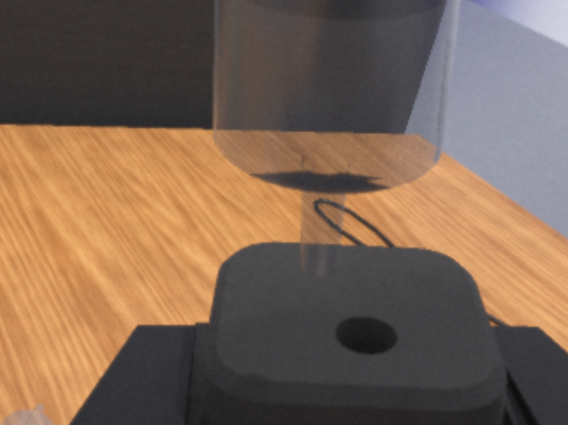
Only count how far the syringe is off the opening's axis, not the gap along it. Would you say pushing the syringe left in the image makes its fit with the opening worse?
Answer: Yes
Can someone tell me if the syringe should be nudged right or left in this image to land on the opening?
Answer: It should be nudged right.
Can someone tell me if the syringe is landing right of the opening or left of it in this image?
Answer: It's landing left of it.
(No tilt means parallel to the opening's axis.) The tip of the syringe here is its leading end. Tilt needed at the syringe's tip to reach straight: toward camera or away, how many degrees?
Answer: Toward, 5°
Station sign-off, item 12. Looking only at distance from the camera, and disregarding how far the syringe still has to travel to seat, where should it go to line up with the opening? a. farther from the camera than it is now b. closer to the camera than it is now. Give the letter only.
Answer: a
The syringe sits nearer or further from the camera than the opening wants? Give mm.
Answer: Nearer, 4.1 mm.
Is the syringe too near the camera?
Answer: Yes
